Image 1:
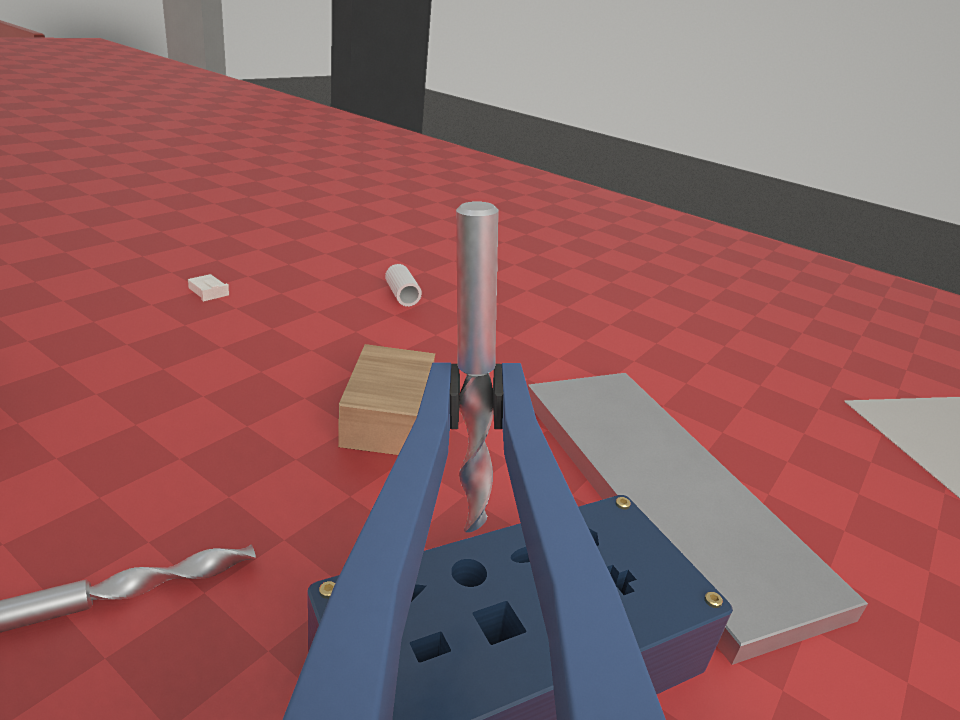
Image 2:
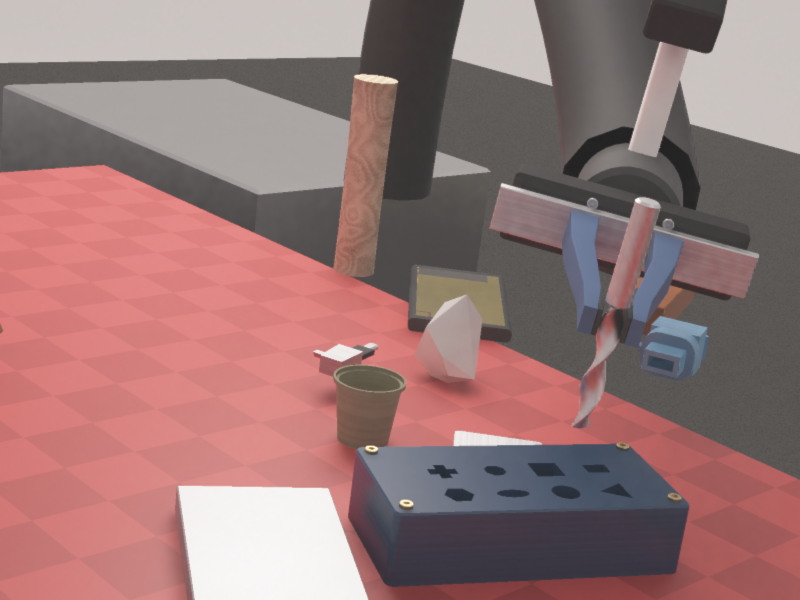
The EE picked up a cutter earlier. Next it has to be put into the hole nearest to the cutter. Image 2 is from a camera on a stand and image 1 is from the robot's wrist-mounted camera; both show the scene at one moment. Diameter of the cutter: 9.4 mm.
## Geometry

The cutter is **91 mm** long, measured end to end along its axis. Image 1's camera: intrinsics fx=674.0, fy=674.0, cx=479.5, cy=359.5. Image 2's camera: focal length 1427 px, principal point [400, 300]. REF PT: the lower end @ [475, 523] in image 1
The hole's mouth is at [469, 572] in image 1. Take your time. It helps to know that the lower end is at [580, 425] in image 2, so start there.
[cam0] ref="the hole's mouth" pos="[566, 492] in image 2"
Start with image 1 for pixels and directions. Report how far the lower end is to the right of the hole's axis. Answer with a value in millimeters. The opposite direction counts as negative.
-0.4
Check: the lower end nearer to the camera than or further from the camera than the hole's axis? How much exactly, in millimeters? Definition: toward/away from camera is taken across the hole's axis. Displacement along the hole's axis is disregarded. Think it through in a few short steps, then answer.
Image 1: lower end at [475, 523], hole at [469, 572]
Image 2: lower end at [580, 425], hole at [566, 492]
Let g be the gap along the axis, d the offset away from image 1's camera, and s the offset to the right in image 1
s ≈ -0.4 mm
In image 1 it looks 13.5 mm out along the axis: 0.68 g + 0.73 d = 13.5
In image 2 it looks 25.8 mm out along the axis: 0.91 g - 0.41 d + 0.04 s = 25.8
Solving: g = 25.9 mm, d = -5.6 mm
=> 5.6 mm nearer
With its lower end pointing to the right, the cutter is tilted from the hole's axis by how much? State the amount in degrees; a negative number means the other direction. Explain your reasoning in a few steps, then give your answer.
Lower end at [475, 523]
50 mm back along its center line: [476, 369]
If it were straight, that would be at [499, 374]
The difference has a component of 23.1 px to the left
At about 4.02 px/mm, that's 23.1 / 4.02 = 5.7 mm
Its upper end leans asin(5.7 / 50) = 7° that way, so its lower end points to the right
=> 7
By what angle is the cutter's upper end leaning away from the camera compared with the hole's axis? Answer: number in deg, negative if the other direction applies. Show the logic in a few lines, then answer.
If it were straight, the cutter would be seen about 47° from end-on
It's seen about 48° from end-on
Its upper end leans 48 - 47 = 1° further from the camera, so its lower end points nearer to the camera
=> 1
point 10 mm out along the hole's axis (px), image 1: [472, 549]
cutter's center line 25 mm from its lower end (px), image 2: [598, 366]
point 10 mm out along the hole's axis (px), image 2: [570, 468]
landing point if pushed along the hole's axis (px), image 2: [569, 486]
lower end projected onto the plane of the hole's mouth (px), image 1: [465, 586]
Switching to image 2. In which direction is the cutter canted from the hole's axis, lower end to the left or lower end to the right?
left
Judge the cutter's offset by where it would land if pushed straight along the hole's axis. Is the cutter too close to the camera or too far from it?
Too far
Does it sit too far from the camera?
Yes.
